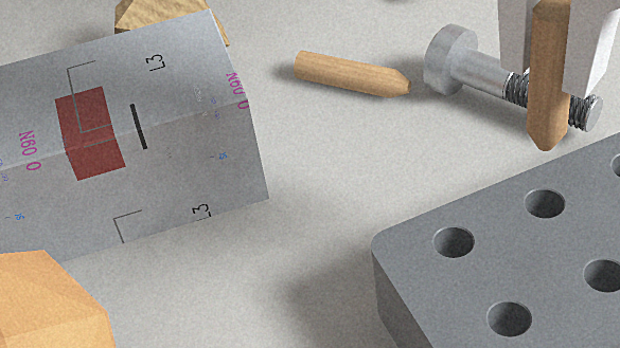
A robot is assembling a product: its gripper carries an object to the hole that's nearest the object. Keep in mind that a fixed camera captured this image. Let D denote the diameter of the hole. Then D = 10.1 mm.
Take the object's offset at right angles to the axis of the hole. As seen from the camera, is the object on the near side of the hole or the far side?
far
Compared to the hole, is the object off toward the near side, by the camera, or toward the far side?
Toward the far side, 1.4 mm.
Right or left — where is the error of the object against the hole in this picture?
Left
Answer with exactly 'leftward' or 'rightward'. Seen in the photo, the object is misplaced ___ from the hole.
leftward
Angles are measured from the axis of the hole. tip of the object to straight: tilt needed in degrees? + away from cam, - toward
+2.1°
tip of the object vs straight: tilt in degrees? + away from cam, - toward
-2.1°
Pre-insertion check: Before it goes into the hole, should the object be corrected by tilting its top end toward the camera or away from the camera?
Its top end should be tilted 2.1° toward the camera.
